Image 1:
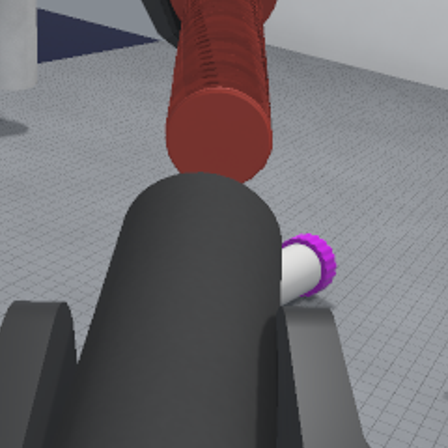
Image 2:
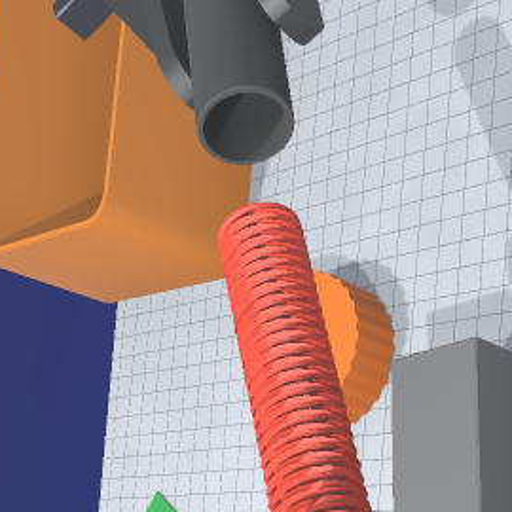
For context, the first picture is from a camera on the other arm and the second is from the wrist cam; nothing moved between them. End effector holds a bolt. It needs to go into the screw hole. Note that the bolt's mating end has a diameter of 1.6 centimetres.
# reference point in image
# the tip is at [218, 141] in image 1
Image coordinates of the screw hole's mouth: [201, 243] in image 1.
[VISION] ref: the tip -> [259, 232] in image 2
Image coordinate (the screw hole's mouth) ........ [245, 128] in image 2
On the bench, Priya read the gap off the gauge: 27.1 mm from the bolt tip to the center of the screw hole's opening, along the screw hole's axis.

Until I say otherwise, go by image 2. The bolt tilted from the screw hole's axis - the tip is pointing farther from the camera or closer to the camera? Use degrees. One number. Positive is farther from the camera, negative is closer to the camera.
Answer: 1.0

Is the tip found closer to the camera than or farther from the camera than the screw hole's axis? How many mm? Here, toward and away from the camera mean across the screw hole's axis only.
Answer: closer, 0.1 mm

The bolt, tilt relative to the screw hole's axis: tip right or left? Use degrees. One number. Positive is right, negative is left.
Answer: -3.6

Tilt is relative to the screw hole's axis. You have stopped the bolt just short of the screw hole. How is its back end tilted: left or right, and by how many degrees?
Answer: Right, 3.6°
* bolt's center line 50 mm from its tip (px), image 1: [222, 31]
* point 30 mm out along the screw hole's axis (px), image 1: [220, 133]
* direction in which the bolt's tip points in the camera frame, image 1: [-0.01, 0.62, -0.78]
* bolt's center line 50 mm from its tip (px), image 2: [308, 456]
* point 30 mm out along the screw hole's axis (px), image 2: [261, 244]
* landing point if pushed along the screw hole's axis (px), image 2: [245, 127]
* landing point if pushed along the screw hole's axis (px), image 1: [201, 243]
